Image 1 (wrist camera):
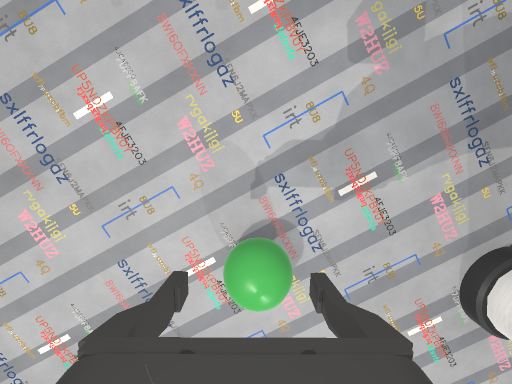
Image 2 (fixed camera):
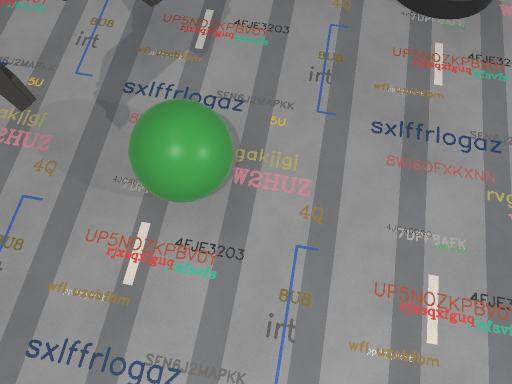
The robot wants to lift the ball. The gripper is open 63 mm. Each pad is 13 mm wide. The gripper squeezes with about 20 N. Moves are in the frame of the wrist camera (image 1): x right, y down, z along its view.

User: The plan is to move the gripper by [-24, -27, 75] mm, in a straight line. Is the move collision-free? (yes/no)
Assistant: yes
